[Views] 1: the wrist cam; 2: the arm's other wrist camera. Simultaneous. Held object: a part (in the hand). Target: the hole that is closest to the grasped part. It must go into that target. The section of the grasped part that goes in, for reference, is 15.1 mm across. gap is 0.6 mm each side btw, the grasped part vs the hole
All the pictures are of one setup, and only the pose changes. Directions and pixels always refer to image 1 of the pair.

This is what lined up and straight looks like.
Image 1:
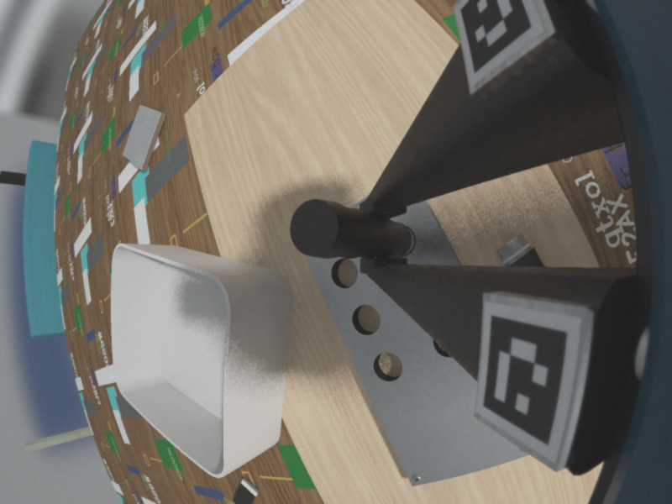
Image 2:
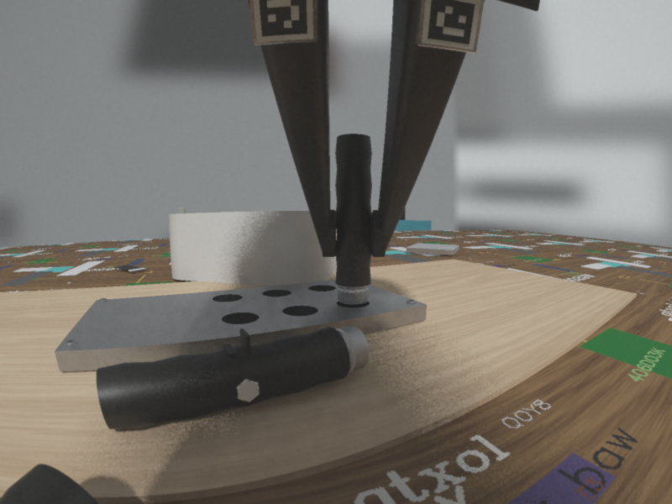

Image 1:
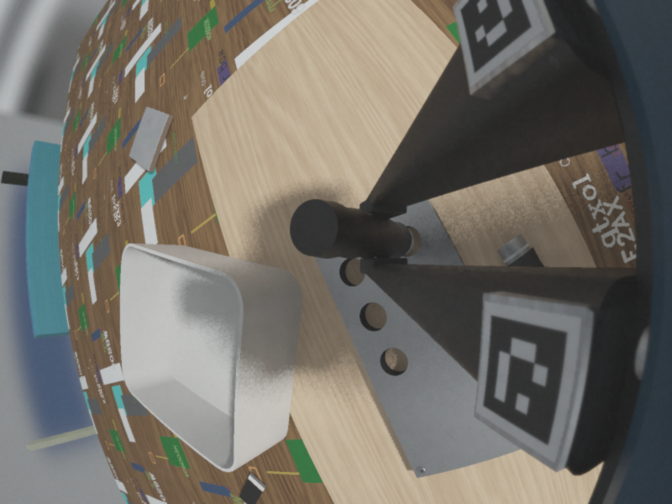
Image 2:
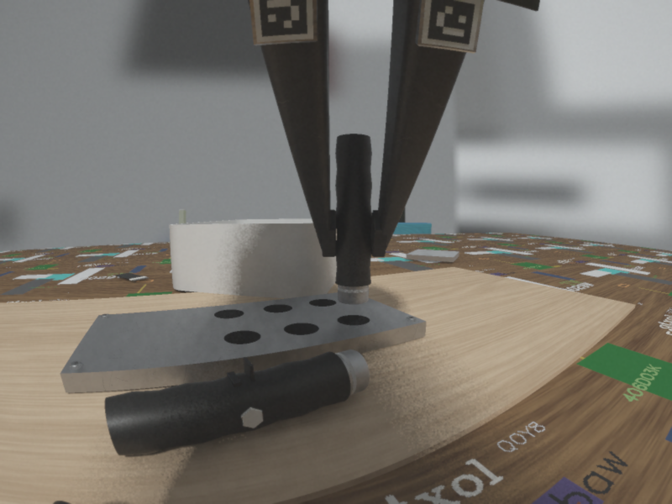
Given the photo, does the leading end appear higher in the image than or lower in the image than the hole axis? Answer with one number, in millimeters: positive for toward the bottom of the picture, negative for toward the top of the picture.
0.4
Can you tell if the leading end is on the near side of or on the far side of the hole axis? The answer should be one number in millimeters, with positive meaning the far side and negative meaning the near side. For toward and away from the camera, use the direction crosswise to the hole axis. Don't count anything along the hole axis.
0.3
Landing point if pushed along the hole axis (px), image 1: (405, 241)
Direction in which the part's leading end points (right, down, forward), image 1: [0.48, 0.02, 0.88]

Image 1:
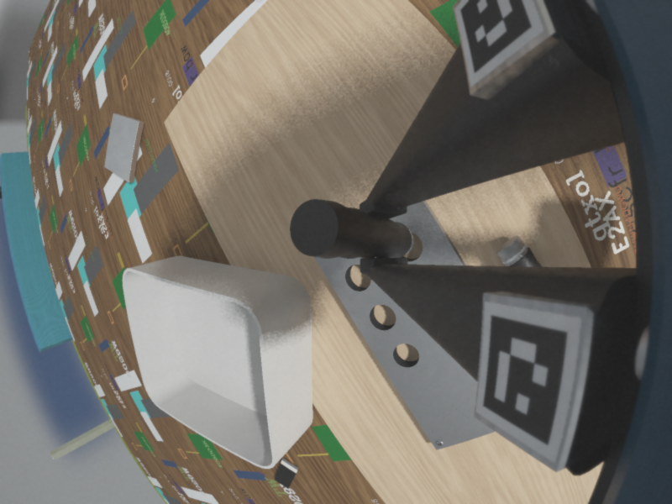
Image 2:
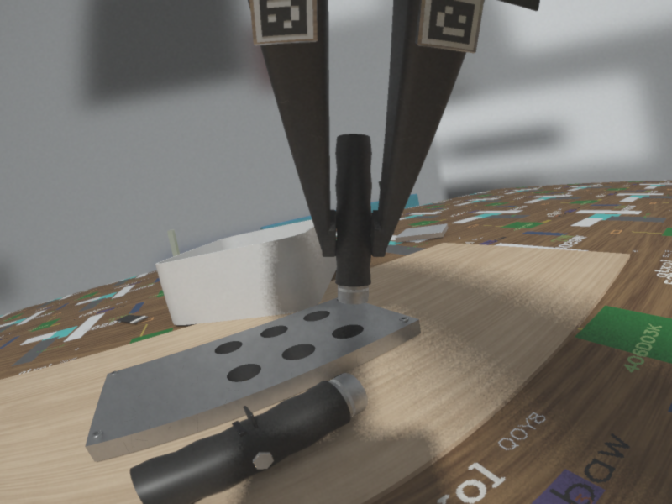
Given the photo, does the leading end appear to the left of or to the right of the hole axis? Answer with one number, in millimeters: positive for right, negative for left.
-0.9
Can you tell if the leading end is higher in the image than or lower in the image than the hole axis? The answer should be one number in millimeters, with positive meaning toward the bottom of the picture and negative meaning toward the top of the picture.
-5.6
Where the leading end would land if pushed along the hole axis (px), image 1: (406, 236)
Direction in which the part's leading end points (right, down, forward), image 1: [0.48, 0.02, 0.88]

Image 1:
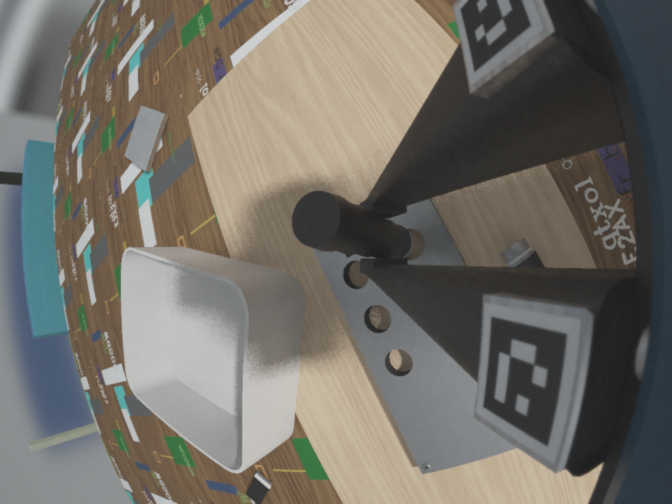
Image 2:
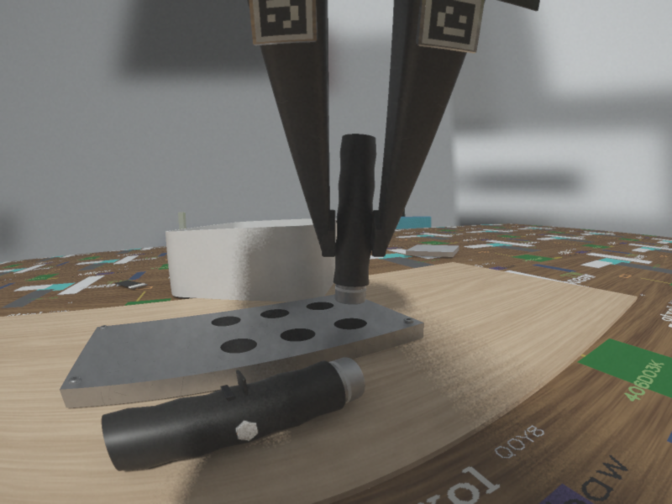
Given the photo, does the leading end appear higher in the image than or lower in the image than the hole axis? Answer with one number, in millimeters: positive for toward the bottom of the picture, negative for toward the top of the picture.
-0.1
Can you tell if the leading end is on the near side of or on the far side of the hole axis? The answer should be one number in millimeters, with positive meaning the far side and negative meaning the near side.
2.5
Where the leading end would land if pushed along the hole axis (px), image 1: (405, 244)
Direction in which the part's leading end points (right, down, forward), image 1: [0.47, 0.07, 0.88]
